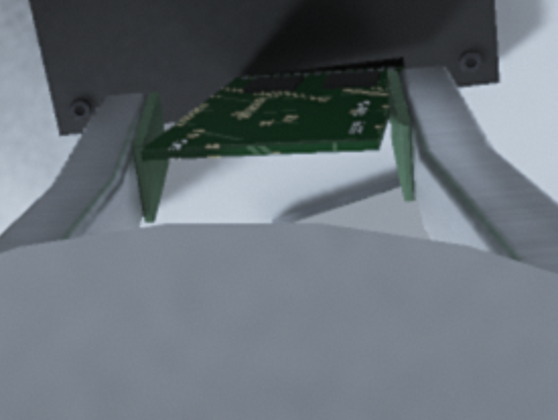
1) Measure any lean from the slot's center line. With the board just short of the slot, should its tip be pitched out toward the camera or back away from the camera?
Out toward the camera
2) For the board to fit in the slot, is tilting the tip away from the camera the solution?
No
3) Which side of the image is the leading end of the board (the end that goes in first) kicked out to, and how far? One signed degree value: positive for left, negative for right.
-8°
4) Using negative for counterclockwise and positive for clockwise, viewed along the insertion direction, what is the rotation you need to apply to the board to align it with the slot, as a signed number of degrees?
-2°
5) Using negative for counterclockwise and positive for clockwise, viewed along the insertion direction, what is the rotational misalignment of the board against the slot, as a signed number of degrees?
+2°
